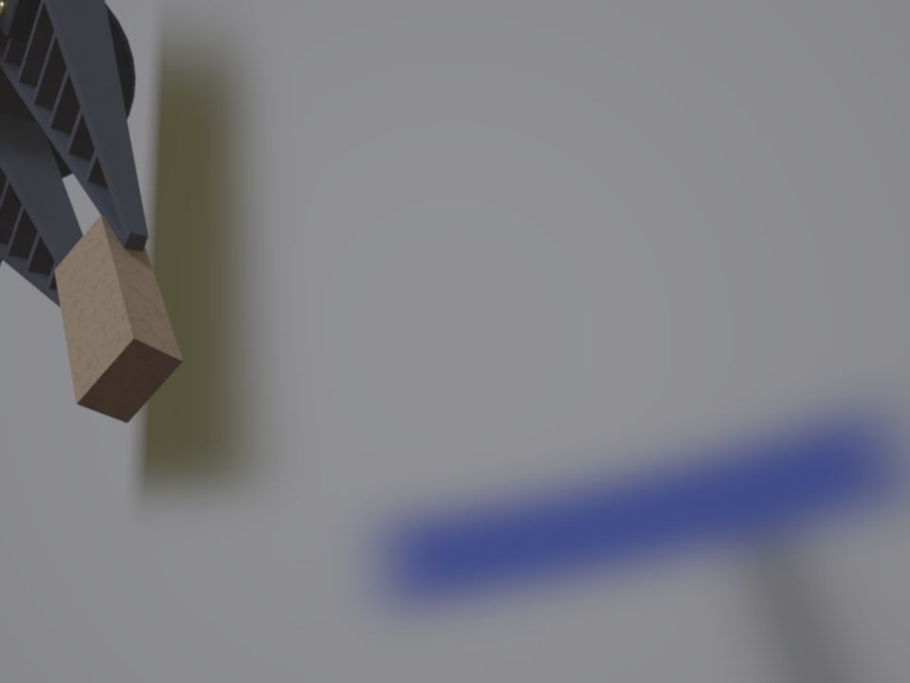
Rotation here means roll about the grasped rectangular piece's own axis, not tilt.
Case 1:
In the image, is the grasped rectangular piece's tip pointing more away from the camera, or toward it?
Toward
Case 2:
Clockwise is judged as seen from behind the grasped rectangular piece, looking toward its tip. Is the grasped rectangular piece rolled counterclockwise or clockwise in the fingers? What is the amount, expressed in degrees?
Counterclockwise, 17°
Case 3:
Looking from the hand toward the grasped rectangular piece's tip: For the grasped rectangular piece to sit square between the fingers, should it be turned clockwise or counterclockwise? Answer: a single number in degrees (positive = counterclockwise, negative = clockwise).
-17
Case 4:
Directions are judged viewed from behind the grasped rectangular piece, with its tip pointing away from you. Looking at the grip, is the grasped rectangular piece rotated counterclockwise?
Yes
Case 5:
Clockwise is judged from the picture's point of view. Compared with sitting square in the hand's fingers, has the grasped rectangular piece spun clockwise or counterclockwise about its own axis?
Clockwise
